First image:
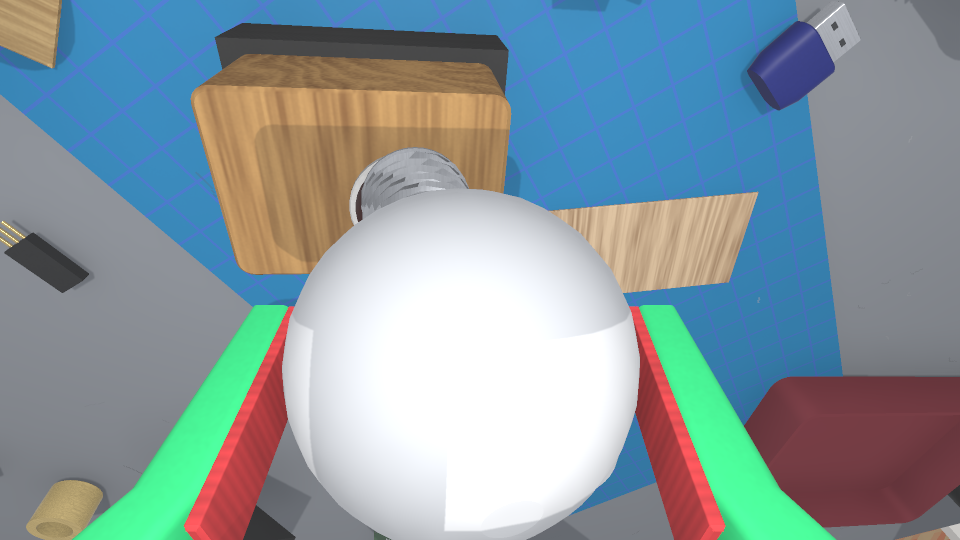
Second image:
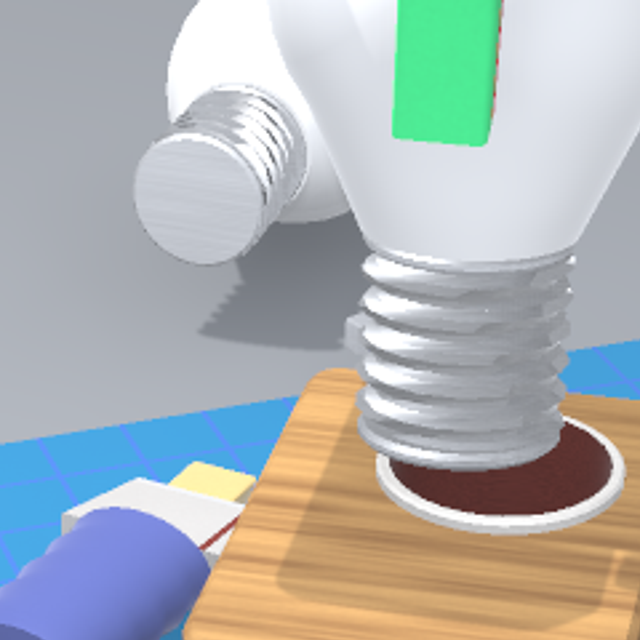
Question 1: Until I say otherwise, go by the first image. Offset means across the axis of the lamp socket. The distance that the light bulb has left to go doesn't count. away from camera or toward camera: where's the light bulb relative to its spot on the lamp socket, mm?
toward camera, 5.6 mm
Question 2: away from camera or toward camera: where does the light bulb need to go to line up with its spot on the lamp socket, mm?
away from camera, 5.6 mm
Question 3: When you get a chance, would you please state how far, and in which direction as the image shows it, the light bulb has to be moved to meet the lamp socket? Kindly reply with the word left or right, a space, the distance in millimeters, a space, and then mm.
left 0.8 mm
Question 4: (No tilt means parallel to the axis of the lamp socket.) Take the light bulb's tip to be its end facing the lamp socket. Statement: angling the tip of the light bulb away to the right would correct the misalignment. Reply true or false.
true
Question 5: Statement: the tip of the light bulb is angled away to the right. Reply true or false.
false
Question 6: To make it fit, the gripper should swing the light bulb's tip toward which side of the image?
Right
